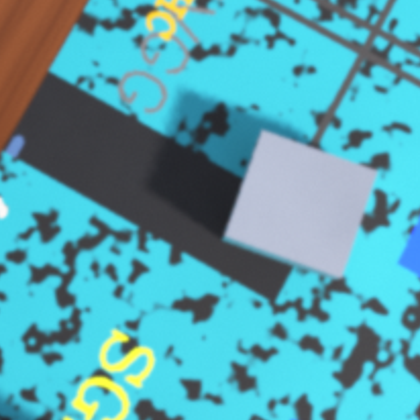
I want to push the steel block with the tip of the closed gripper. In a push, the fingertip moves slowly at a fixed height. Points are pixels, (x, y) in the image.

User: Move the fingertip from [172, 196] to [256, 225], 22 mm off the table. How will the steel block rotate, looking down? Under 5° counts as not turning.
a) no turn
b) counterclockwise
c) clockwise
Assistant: b
